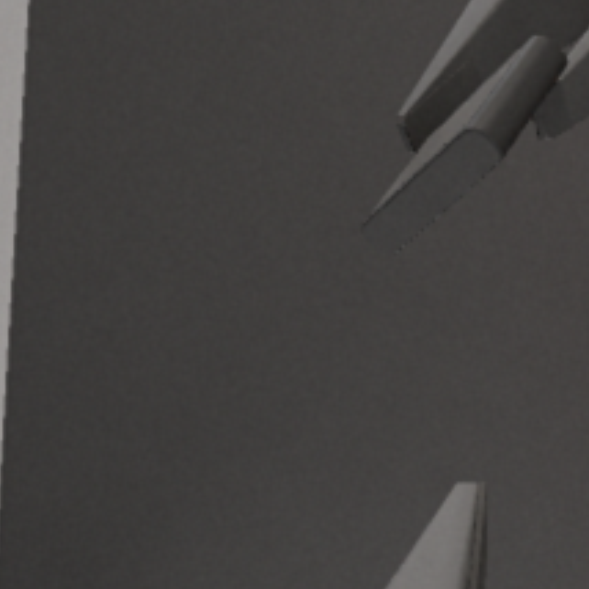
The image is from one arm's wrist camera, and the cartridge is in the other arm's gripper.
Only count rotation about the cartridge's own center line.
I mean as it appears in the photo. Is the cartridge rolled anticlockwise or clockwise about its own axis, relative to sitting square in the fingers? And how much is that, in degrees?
Anticlockwise, 29°
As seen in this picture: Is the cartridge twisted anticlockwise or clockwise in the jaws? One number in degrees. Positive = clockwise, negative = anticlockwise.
-29
